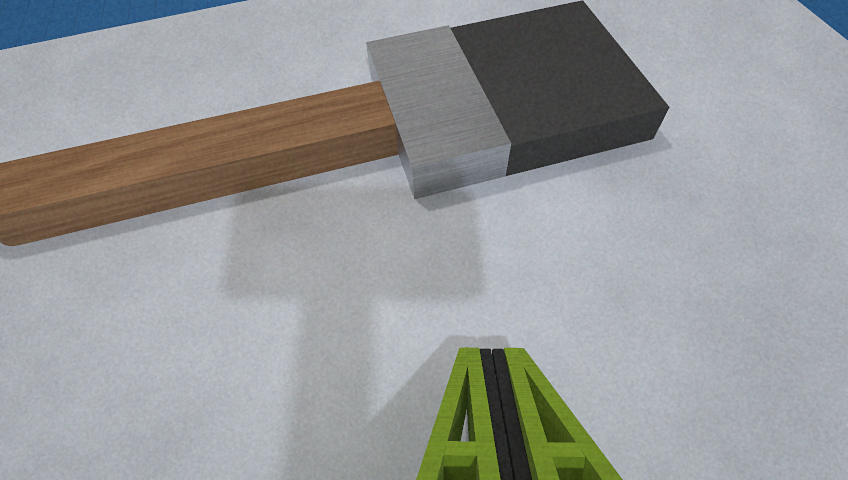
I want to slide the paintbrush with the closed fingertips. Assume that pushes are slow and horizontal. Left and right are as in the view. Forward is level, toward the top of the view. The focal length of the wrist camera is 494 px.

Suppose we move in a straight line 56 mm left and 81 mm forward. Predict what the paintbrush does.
It slides, and turns clockwise by about 20° (seen from above).

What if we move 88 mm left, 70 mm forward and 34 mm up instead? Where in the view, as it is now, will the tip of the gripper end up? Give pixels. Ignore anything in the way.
(84, 12)

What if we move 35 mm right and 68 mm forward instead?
(601, 118)

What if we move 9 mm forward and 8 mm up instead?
(490, 309)
